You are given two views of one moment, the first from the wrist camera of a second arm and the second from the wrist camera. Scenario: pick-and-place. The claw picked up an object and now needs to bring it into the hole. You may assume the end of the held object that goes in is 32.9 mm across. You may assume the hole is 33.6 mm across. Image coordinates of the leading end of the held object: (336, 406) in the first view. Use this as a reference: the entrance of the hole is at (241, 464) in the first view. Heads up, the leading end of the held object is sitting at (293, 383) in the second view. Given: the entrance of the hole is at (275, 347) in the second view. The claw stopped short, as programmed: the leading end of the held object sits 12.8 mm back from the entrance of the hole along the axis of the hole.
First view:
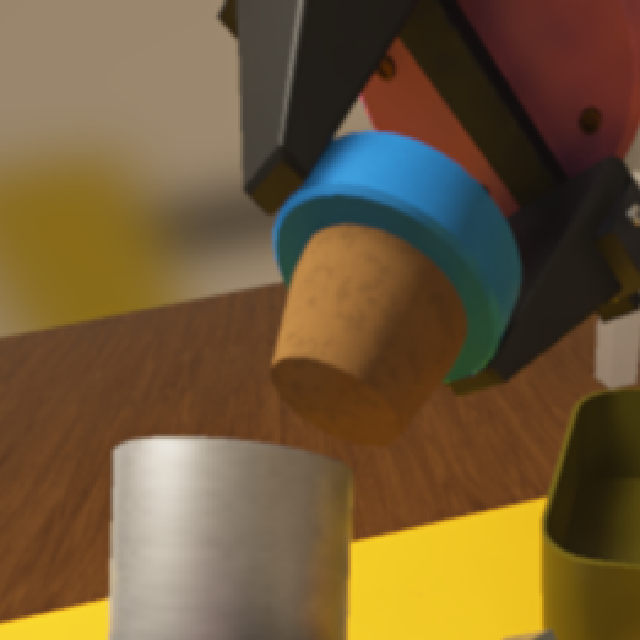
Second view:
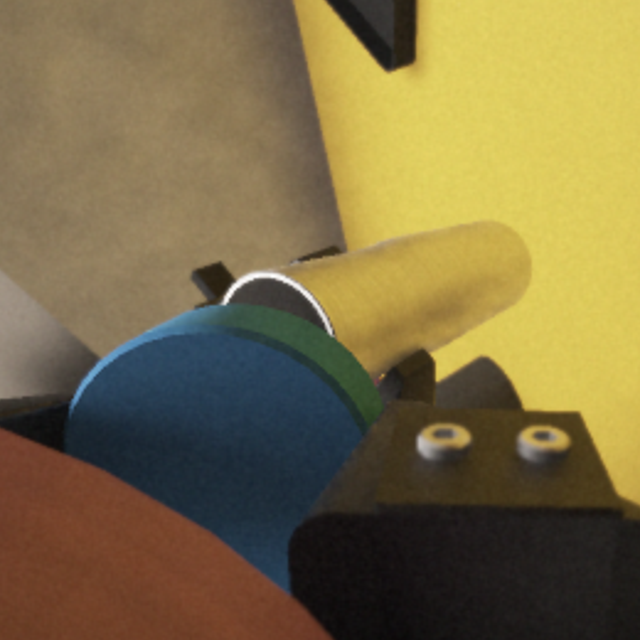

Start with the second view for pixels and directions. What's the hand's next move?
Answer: Tilt the object's rear end 11° toward the top of the picture and 22° to the far side, pivoting on its leading end. Move the object 9.0 mm toward the top of the picture and 13.6 mm to the far side. Then guide it straight in.
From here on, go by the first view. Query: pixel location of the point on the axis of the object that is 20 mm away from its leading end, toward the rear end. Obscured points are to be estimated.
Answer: (377, 320)
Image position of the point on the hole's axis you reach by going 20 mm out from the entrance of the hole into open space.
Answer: (245, 342)
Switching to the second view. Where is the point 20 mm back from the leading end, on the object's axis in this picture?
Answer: (261, 425)
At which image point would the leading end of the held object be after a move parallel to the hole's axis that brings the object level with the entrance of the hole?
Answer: (331, 365)
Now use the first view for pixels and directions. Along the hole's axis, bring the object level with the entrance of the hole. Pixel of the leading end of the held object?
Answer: (333, 476)
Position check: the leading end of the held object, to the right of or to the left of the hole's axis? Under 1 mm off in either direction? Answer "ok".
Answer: right
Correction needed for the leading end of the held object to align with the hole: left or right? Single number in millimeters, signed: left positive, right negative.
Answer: 15.3
